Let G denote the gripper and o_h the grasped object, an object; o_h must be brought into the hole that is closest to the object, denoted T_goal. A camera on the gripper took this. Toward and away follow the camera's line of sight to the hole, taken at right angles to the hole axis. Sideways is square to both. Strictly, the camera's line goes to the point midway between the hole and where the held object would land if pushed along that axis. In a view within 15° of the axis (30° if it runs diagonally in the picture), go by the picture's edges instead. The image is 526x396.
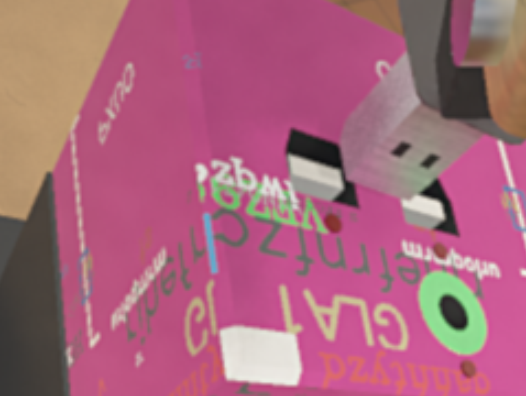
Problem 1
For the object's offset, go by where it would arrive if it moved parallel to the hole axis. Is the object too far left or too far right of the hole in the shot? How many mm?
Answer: Right, 3 mm

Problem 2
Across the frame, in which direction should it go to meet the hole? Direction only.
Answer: left

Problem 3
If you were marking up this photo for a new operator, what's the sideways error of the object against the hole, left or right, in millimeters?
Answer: Right, 3 mm
